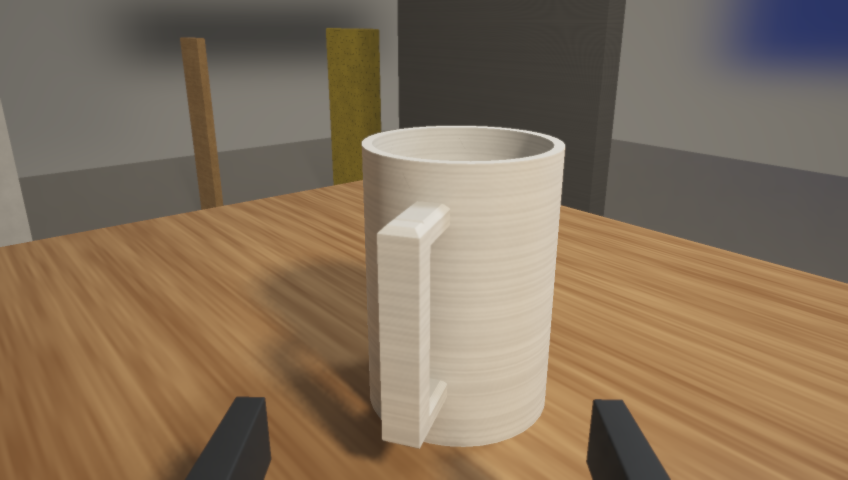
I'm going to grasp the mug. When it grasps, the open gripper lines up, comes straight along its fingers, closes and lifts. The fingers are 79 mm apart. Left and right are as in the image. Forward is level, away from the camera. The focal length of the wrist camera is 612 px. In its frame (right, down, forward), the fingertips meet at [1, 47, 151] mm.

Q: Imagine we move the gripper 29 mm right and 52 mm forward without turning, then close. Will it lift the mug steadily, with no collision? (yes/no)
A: no

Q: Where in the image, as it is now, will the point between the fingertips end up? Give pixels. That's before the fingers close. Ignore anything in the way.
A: [516, 331]

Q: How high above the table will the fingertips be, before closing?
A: 44 mm

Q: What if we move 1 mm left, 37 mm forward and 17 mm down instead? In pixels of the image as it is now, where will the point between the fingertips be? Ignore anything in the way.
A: [424, 403]

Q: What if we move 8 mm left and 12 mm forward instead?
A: [398, 401]
